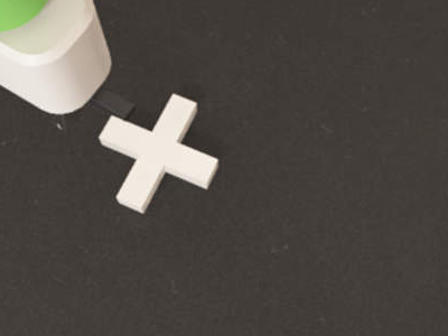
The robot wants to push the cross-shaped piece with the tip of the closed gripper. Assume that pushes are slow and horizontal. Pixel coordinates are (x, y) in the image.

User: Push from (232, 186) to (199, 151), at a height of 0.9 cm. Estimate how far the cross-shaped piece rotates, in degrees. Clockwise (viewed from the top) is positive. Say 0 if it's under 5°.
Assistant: -11
